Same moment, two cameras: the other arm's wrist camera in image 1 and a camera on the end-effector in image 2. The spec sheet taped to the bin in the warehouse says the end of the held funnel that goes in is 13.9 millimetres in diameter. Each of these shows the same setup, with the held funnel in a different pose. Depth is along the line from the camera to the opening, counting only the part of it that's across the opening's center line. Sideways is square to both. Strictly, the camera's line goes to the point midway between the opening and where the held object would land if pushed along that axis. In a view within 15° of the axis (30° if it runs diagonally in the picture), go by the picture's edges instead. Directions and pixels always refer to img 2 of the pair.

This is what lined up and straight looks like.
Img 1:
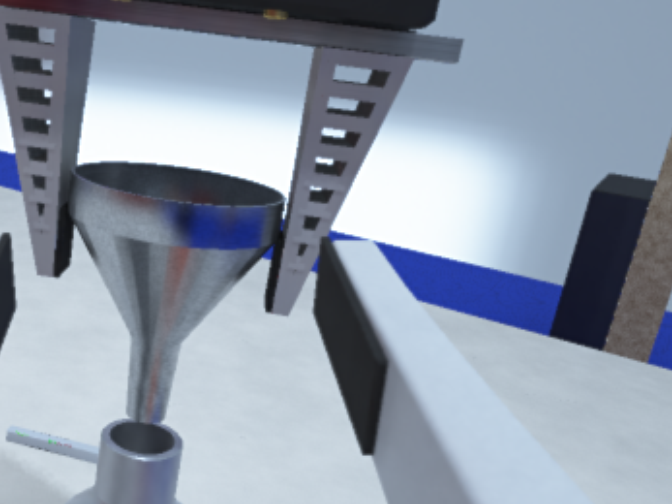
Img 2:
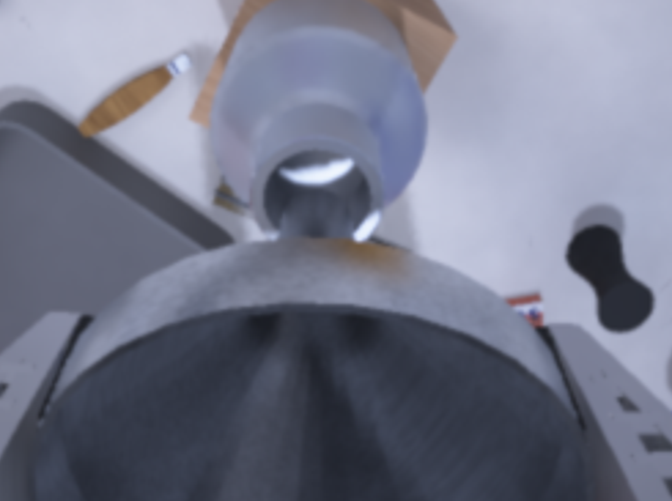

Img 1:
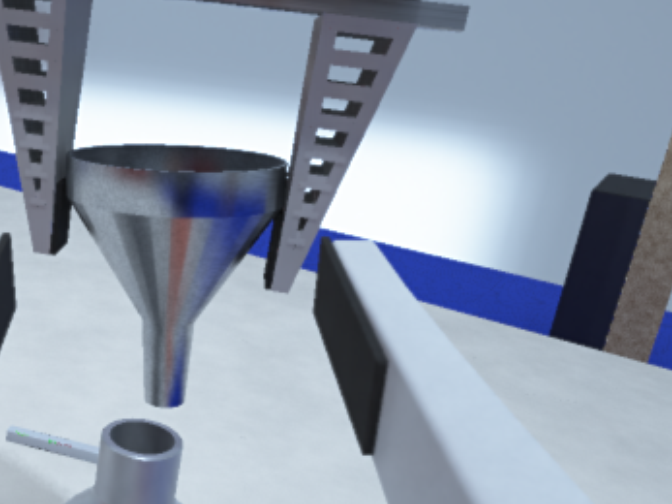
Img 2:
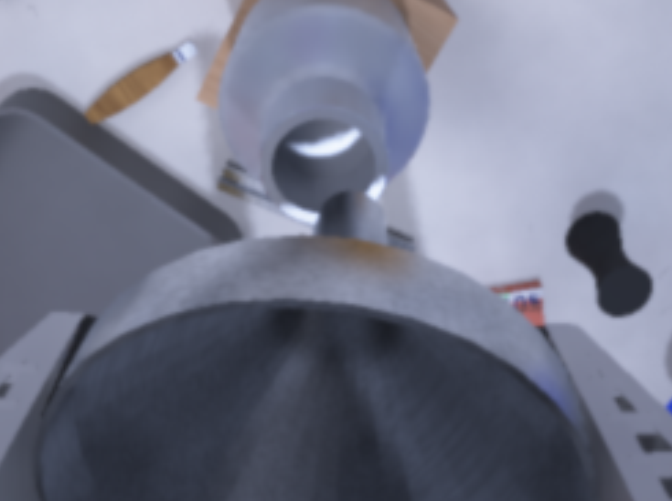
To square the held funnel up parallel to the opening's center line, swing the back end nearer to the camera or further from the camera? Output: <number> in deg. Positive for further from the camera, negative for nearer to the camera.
0
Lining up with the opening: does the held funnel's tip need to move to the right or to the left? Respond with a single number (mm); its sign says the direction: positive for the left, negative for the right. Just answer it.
4.5
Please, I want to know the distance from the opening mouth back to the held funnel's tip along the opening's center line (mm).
14.2 mm

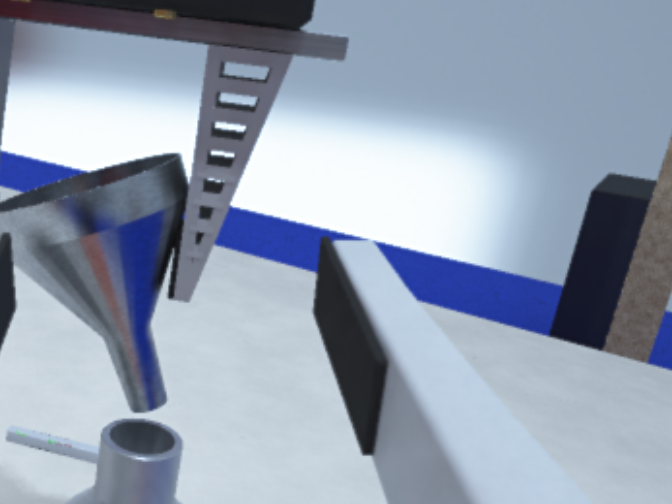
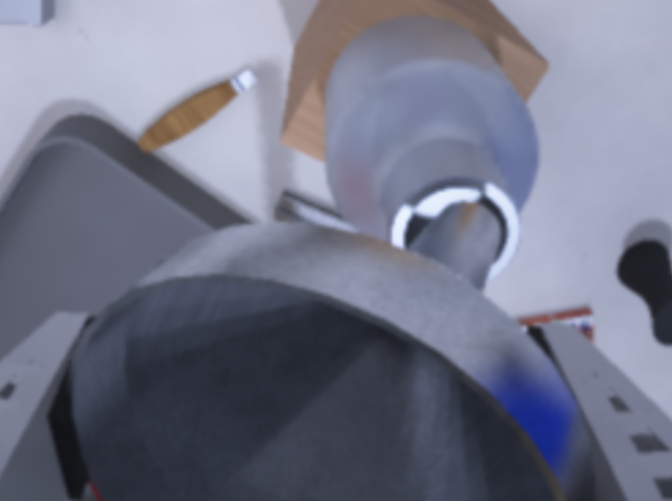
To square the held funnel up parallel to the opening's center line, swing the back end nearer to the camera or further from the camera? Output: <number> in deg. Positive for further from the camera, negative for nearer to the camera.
9
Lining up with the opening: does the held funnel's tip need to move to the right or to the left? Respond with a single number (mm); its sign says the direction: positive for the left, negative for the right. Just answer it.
2.0
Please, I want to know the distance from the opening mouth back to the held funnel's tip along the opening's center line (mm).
7.9 mm

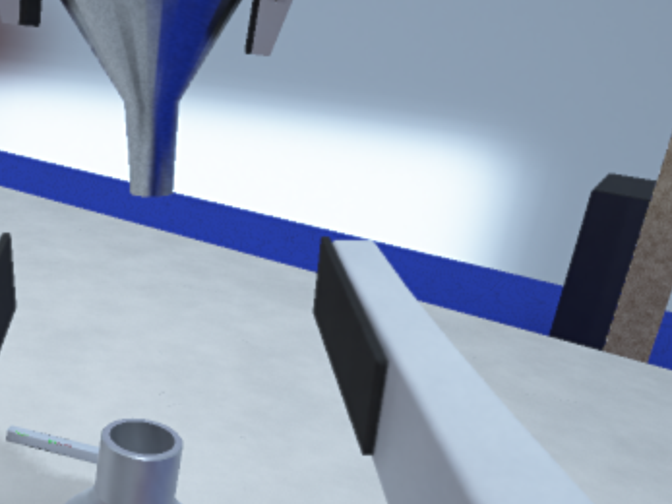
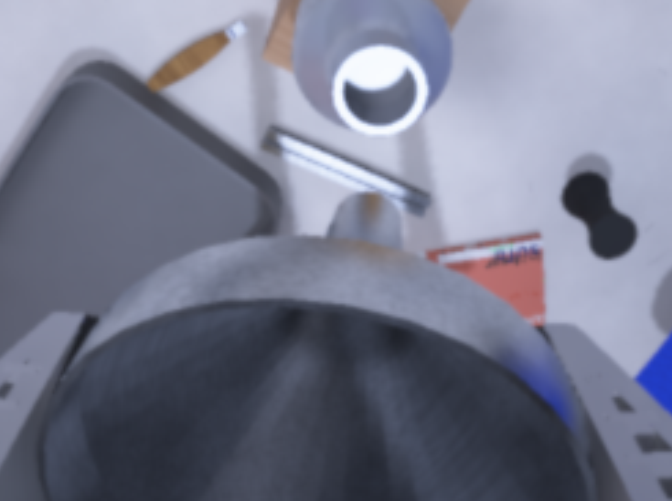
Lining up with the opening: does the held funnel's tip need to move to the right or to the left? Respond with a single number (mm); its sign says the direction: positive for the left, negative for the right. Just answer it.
-6.3
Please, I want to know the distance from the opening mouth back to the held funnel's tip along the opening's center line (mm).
69.1 mm

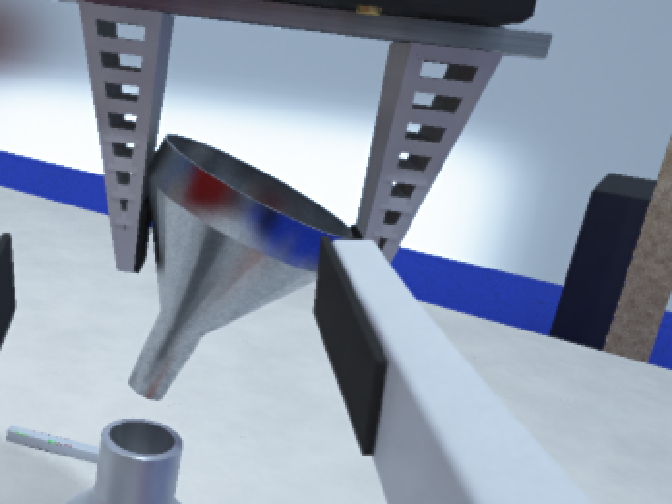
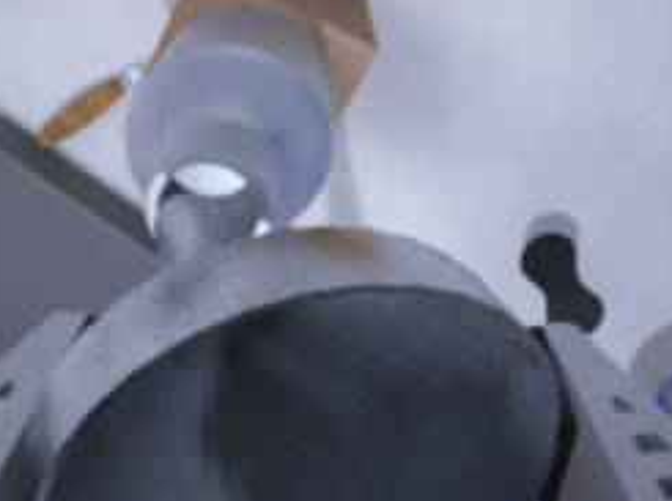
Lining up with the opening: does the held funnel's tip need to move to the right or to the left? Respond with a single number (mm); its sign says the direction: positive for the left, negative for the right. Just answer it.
-2.7
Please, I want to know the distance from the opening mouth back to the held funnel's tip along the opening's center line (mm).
12.8 mm

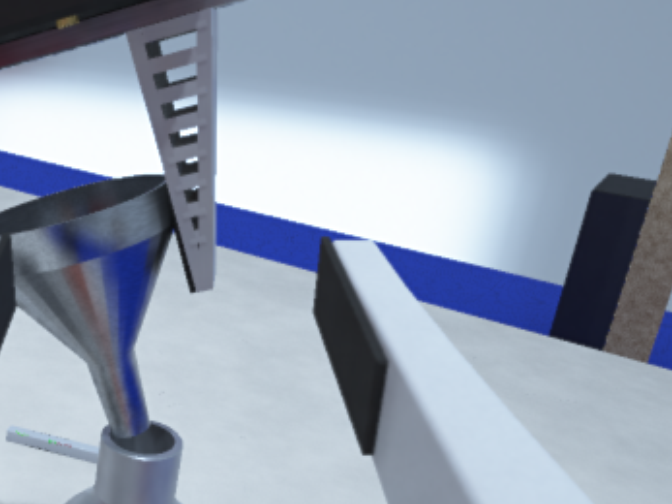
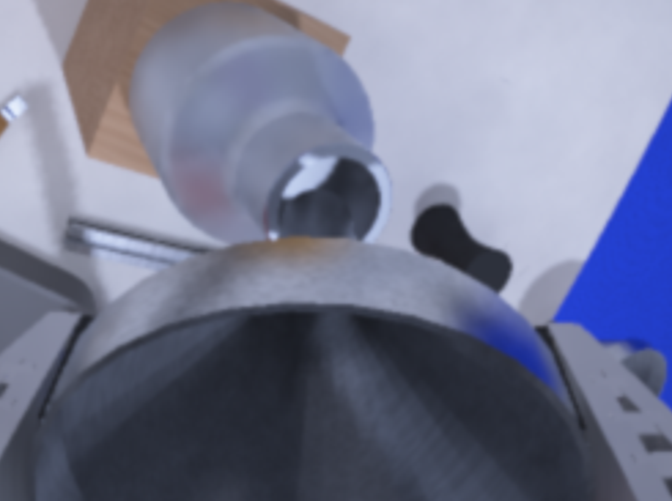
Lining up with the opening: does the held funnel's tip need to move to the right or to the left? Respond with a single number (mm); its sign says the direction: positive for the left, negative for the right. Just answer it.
-2.9
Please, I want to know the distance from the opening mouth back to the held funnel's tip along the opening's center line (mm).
2.4 mm
